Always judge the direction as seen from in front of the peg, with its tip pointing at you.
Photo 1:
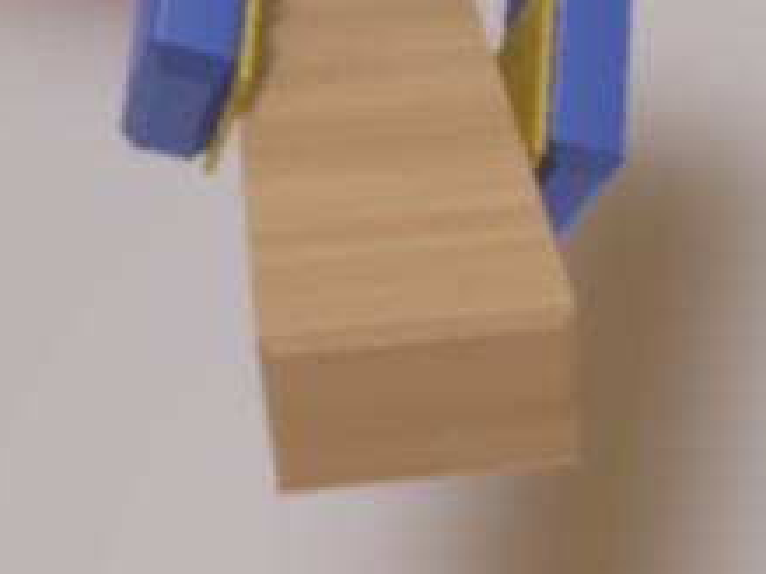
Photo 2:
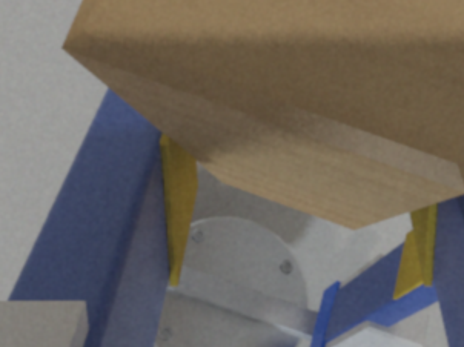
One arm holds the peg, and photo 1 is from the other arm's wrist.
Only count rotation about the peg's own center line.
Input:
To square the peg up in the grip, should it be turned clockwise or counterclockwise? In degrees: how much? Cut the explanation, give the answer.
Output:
clockwise, 20°

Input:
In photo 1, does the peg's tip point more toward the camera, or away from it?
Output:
toward
